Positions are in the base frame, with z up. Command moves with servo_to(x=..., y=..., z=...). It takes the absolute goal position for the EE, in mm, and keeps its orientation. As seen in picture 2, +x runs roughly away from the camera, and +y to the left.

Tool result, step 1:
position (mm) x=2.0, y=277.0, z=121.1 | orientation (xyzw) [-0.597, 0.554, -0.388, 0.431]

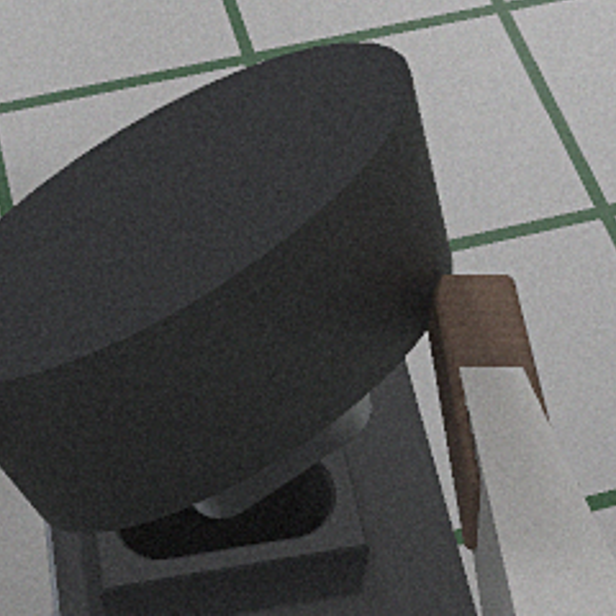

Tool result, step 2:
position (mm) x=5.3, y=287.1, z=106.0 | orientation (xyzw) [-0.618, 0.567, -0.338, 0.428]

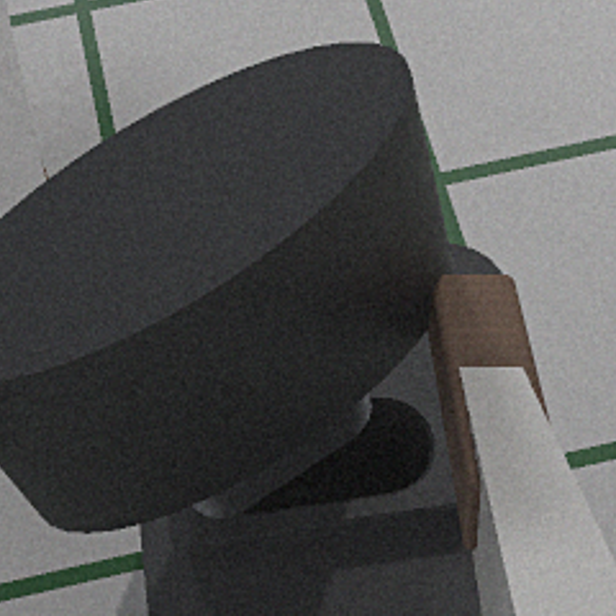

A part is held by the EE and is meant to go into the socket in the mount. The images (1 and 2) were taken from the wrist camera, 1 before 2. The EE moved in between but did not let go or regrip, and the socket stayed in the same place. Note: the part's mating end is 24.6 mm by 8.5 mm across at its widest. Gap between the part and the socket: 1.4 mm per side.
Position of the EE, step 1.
x=2.0, y=277.0, z=121.1
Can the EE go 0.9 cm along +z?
servo_to(x=5.3, y=287.1, z=115.0)
